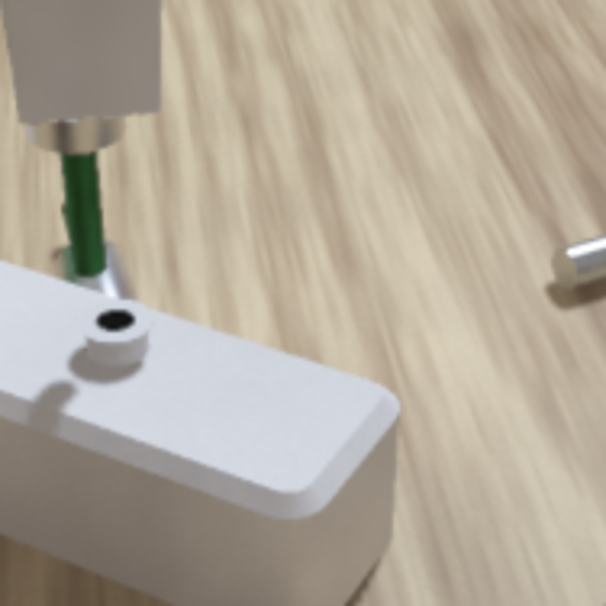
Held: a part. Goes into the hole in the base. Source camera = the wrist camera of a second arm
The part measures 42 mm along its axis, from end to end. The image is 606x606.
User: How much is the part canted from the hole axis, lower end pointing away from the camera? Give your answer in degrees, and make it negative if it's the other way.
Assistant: 1
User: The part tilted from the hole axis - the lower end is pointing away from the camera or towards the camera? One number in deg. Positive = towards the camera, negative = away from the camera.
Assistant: -1
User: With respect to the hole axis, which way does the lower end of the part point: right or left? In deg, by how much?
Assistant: 0°
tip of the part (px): [89, 271]
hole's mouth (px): [115, 320]
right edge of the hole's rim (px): [135, 319]
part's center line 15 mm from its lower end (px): [78, 154]
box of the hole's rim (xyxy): [95, 309, 135, 332]
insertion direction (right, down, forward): [0.00, 0.79, 0.62]
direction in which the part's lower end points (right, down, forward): [0.00, 0.78, 0.63]
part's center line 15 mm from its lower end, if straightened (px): [78, 153]
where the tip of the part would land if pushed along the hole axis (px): [94, 322]
